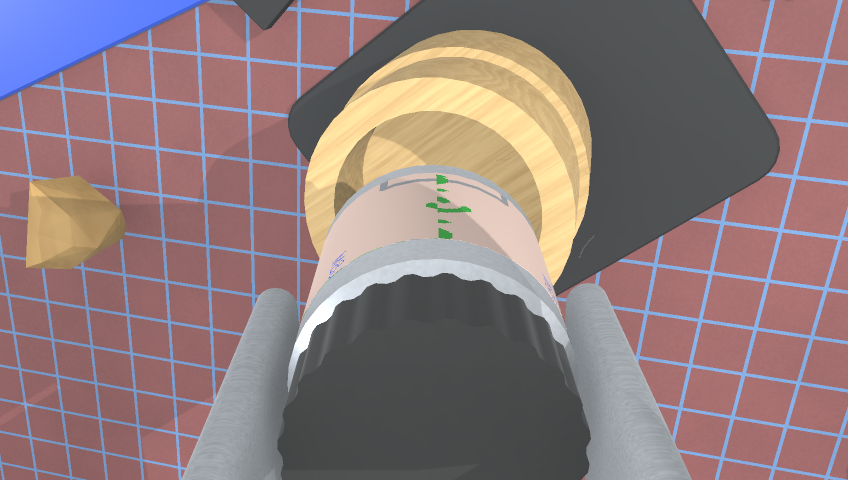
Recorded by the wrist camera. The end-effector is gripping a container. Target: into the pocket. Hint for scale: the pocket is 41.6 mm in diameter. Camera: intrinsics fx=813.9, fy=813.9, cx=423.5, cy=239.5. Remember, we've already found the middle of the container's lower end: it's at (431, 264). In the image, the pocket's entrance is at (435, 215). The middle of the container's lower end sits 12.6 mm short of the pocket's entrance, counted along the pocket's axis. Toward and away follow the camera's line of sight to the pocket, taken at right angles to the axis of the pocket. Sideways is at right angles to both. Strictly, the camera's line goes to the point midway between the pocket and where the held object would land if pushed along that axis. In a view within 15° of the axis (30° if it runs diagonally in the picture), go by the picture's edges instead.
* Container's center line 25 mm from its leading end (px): (432, 331)
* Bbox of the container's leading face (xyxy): [334, 172, 527, 349]
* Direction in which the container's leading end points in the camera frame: [0.00, -0.38, 0.92]
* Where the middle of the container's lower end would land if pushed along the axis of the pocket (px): (443, 239)

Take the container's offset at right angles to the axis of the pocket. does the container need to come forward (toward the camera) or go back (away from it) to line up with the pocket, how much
forward, 4 mm

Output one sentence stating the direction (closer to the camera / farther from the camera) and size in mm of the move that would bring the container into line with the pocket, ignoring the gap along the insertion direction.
Move it 4 mm closer to the camera.

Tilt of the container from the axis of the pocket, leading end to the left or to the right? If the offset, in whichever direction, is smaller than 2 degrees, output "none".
Left

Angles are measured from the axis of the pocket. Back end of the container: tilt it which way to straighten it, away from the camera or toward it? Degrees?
Away from the camera, 5°

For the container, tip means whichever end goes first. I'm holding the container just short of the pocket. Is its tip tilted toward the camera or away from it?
Away from the camera.
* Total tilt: 12 degrees
